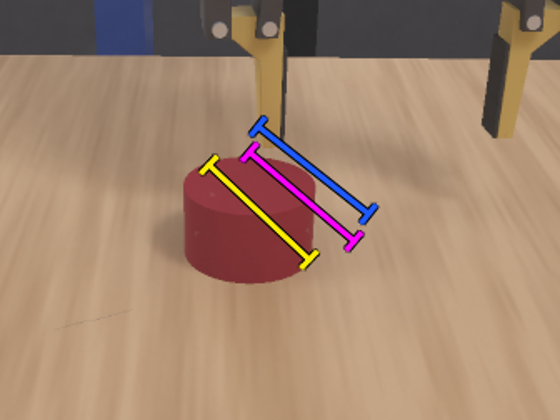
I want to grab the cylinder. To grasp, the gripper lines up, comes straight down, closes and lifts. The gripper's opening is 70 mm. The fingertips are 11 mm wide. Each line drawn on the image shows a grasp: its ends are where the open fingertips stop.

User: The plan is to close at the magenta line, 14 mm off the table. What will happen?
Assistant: It slips out as the fingers close.
